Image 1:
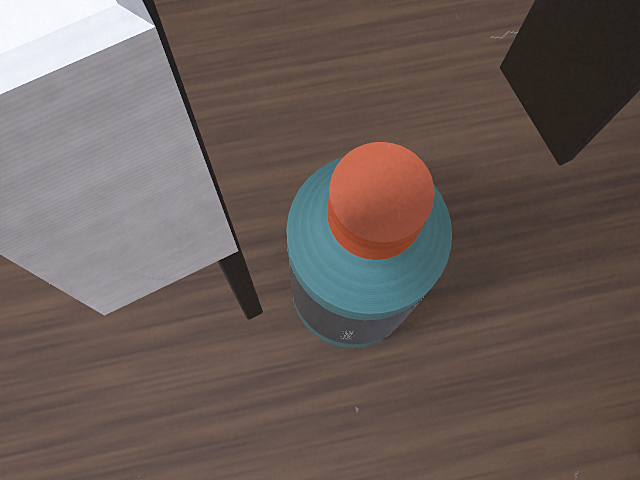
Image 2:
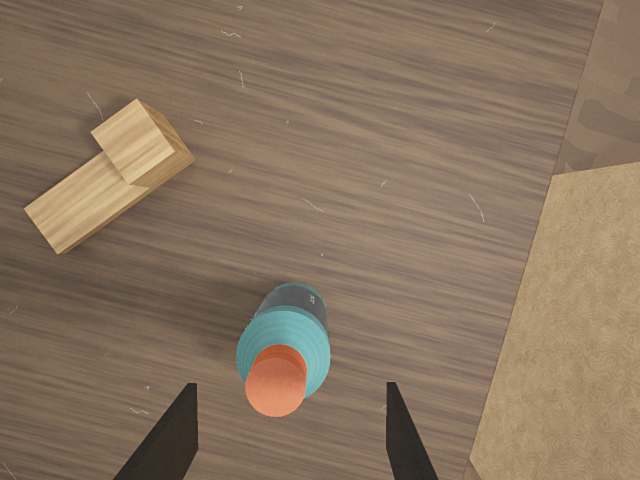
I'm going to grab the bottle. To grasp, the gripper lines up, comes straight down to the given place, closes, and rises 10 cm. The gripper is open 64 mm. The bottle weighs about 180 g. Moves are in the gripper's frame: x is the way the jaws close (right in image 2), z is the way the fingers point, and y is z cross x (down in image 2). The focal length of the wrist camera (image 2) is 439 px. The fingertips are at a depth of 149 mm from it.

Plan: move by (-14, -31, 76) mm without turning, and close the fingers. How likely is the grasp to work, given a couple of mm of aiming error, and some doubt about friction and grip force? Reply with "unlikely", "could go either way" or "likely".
unlikely

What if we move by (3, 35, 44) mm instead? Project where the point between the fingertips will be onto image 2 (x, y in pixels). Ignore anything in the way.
(306, 447)

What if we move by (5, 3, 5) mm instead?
(308, 417)

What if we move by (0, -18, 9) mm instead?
(293, 355)

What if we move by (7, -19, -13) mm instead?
(312, 374)

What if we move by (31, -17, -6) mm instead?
(386, 373)

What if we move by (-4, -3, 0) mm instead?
(280, 406)

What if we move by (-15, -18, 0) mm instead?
(247, 363)
